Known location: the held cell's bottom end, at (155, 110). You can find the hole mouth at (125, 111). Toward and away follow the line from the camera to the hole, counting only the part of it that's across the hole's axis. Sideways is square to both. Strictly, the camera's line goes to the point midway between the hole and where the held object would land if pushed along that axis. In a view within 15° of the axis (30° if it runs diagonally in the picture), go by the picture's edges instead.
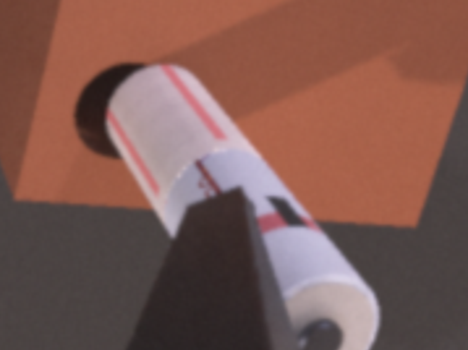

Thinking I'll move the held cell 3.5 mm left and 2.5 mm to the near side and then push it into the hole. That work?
Not yet. Tilt the held cell's back end 2° to the near side, pivoting on its tip. Then make that move, and guide it straight in.
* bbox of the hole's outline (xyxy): [74, 62, 175, 158]
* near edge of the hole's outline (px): (99, 72)
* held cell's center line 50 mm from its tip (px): (316, 337)
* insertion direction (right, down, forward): [-0.30, -0.33, 0.90]
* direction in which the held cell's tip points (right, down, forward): [-0.32, -0.36, 0.88]
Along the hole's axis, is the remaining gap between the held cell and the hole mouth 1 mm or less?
yes
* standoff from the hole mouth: 0.4 mm
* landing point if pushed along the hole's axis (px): (154, 109)
